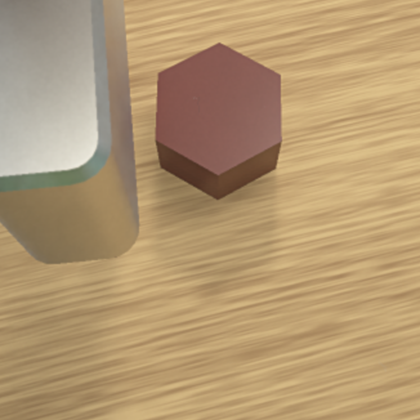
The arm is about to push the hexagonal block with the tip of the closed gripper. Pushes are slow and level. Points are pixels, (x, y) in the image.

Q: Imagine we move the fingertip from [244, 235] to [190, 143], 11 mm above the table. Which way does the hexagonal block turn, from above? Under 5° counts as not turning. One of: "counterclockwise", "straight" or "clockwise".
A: clockwise
